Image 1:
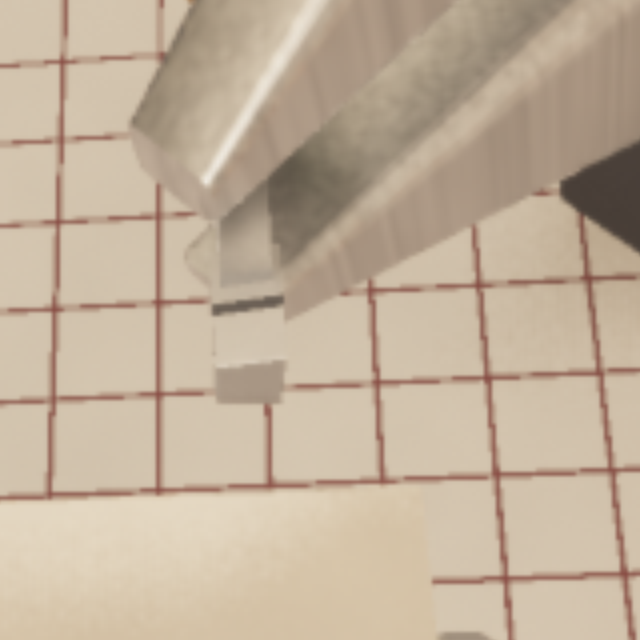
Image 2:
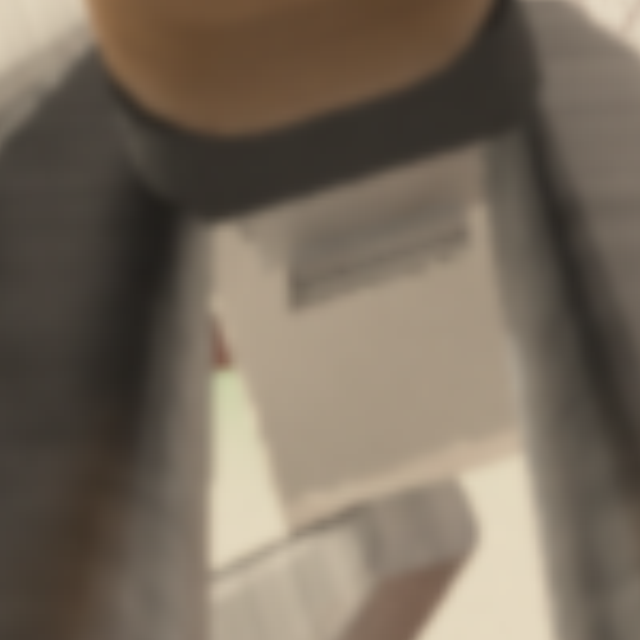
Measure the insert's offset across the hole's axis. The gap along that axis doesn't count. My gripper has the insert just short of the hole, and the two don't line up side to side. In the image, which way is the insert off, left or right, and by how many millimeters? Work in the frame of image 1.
Right, 2.7 mm

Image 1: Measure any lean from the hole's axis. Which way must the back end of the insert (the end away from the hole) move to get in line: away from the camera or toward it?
Away from the camera

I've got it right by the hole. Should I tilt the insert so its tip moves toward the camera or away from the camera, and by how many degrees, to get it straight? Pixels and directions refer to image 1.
Tip toward the camera, 4°

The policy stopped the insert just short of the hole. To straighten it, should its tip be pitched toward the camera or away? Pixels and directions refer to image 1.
Its tip should be pitched toward the camera.
